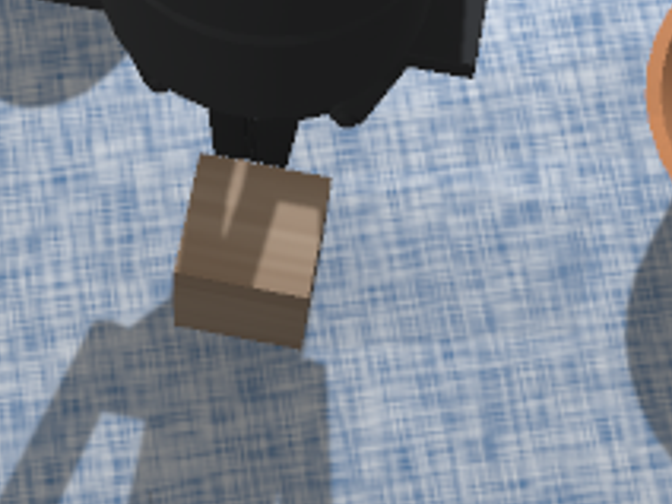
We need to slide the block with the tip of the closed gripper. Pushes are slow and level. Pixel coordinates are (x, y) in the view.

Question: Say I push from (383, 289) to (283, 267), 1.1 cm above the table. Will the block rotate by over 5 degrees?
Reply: No.
